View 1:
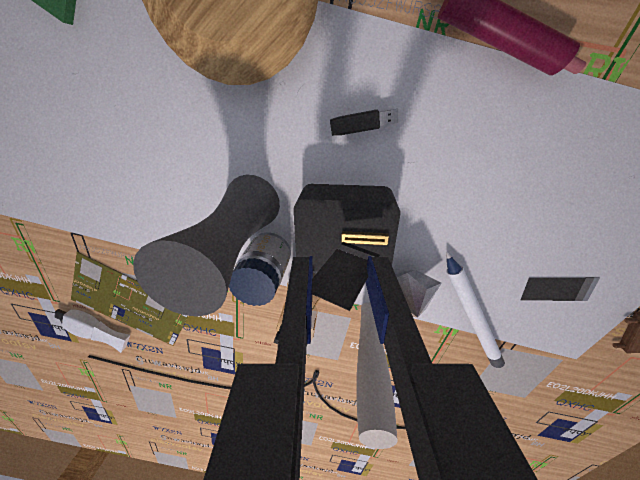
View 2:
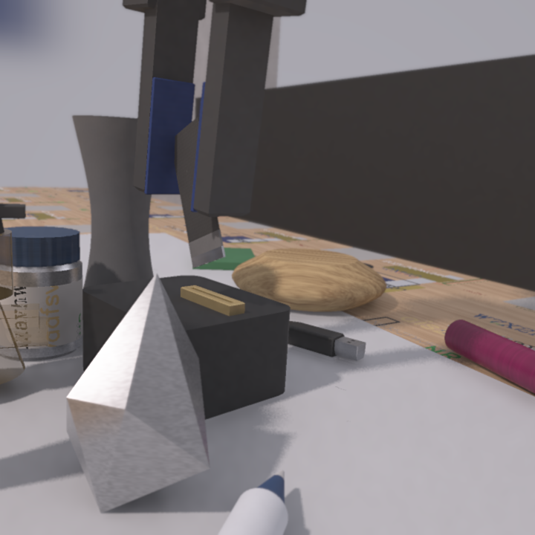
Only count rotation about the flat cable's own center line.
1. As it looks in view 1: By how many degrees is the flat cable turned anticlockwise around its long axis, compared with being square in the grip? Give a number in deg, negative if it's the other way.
-7
